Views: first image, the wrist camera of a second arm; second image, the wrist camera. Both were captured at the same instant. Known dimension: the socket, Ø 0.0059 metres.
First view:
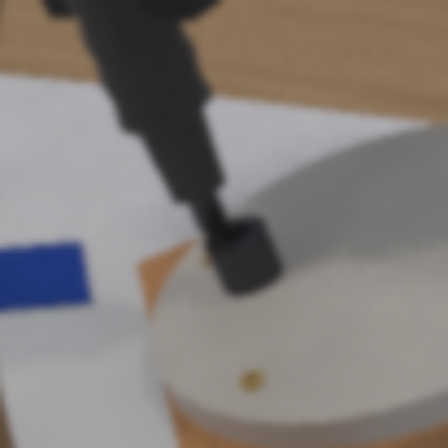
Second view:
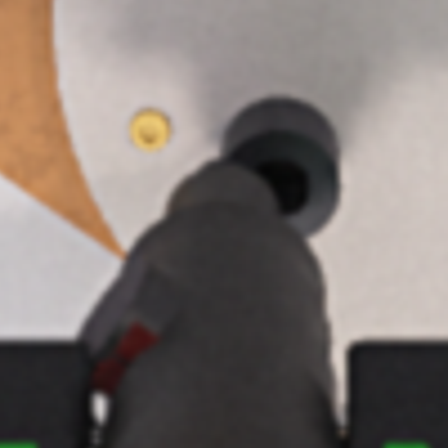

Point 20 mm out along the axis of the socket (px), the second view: (276, 280)
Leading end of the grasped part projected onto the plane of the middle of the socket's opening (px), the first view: (215, 228)

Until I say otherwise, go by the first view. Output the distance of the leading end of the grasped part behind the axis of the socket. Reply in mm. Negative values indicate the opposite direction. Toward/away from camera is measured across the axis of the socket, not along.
4.6
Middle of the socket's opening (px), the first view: (234, 233)
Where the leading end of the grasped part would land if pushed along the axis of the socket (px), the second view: (221, 182)
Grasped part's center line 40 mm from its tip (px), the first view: (131, 27)
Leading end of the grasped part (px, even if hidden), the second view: (221, 183)

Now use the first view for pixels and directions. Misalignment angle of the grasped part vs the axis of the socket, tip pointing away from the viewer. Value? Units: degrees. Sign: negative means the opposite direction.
2

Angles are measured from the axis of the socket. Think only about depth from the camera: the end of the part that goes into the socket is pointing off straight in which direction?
Away from the camera
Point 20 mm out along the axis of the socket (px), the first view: (190, 135)
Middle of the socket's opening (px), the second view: (279, 188)
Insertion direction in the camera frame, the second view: [0.00, -0.36, 0.93]
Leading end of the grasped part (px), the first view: (214, 227)
